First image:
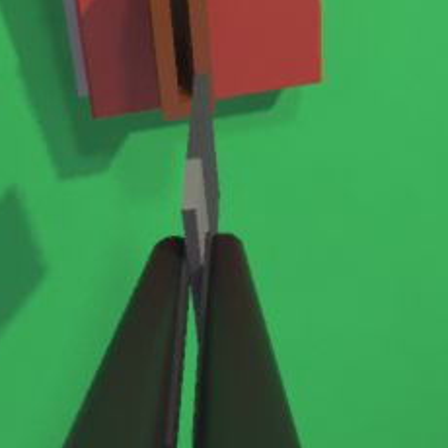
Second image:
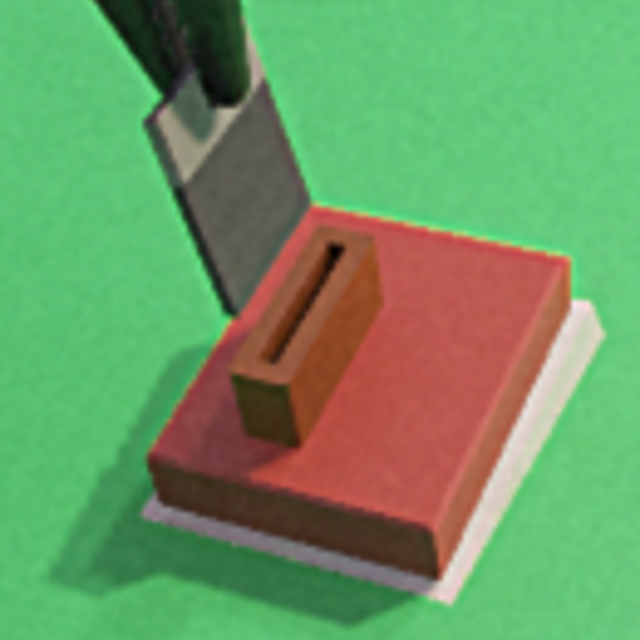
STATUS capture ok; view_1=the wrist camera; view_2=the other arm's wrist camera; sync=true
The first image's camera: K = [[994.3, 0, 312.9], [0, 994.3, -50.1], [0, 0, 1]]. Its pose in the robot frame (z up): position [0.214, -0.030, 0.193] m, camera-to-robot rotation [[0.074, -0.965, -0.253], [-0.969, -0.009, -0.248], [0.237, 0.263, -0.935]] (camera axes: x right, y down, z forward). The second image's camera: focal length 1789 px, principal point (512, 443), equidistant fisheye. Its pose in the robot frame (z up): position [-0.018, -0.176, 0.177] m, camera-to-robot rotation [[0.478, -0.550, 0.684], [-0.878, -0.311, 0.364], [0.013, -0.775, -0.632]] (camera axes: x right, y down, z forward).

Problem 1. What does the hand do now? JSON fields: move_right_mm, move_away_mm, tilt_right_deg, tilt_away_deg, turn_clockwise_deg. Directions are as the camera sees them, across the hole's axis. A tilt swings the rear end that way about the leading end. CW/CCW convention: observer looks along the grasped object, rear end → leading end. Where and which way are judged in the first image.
{"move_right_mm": -0.3, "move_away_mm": -8.1, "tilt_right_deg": 11, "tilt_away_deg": 3, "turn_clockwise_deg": 1}

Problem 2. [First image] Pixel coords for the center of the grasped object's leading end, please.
(207, 134)

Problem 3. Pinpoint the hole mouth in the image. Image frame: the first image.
(182, 43)

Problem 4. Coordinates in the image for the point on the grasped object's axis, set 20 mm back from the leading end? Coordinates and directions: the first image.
(201, 217)

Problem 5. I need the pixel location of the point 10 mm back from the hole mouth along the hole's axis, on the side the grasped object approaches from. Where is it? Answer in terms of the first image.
(190, 75)

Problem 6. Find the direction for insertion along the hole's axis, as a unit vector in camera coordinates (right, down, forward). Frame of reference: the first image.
[-0.25, -0.44, 0.86]

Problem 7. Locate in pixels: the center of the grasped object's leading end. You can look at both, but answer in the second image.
(271, 260)

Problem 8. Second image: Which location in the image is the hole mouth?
(303, 301)

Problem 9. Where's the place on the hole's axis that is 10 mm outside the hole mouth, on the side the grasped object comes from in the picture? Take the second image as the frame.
(293, 250)

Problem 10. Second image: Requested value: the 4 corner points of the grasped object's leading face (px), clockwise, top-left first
(301, 204), (314, 204), (239, 320), (225, 319)

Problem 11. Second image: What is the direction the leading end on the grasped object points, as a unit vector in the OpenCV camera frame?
[0.23, 0.70, 0.68]

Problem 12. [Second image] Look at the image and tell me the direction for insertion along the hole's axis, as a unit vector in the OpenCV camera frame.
[0.05, 0.65, 0.76]

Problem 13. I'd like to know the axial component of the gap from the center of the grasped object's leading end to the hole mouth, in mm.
16.0

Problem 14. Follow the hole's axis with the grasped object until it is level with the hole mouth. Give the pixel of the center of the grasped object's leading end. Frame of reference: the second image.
(288, 341)

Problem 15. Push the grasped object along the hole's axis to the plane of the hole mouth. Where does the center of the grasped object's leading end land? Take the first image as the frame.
(193, 80)

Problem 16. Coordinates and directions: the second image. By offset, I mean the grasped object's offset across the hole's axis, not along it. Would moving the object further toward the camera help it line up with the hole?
No

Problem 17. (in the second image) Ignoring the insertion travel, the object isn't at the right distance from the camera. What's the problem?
It's too close to the camera.
